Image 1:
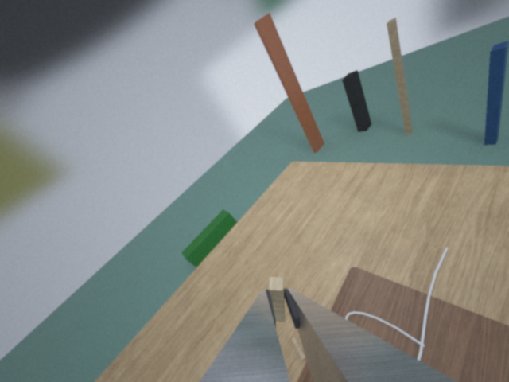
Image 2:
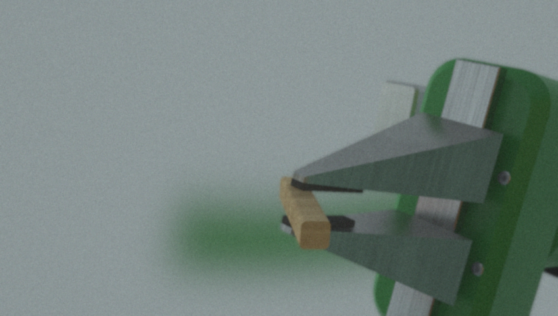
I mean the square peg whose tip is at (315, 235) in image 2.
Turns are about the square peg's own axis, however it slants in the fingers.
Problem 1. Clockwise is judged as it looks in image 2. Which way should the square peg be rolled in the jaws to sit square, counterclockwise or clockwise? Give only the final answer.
Clockwise
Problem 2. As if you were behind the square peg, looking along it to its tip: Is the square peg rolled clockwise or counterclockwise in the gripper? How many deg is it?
Clockwise, 11°
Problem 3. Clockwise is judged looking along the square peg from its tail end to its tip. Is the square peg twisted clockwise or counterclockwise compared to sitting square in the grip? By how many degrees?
Clockwise, 11°
